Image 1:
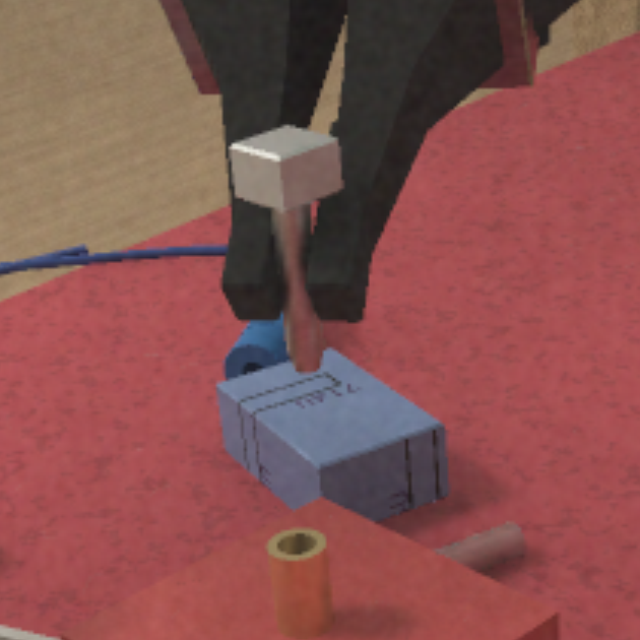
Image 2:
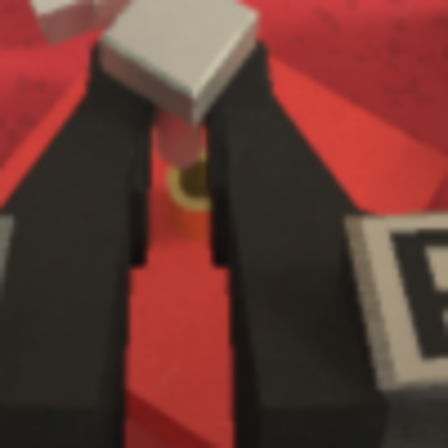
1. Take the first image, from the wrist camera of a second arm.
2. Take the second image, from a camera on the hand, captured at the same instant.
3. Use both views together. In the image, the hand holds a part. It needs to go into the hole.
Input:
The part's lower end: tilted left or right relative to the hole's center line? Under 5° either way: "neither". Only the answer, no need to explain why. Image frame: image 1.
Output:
neither
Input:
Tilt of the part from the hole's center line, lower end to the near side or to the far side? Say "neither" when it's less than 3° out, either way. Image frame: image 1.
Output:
neither
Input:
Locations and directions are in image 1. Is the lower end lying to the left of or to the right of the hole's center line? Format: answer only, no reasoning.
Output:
right
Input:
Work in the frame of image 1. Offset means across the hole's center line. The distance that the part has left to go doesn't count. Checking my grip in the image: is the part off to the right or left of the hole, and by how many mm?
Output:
Right, 4.5 mm
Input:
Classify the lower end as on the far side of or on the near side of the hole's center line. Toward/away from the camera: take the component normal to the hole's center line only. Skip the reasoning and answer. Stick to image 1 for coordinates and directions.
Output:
far side
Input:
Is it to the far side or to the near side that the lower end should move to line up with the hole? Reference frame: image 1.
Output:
near side
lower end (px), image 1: [307, 368]
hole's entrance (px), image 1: [296, 544]
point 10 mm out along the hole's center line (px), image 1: [289, 486]
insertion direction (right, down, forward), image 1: [0.08, 0.85, 0.52]
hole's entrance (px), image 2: [200, 179]
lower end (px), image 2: [179, 154]
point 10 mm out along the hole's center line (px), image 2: [201, 154]
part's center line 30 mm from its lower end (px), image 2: [179, 39]
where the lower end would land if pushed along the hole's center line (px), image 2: [179, 222]
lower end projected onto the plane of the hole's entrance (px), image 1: [324, 523]
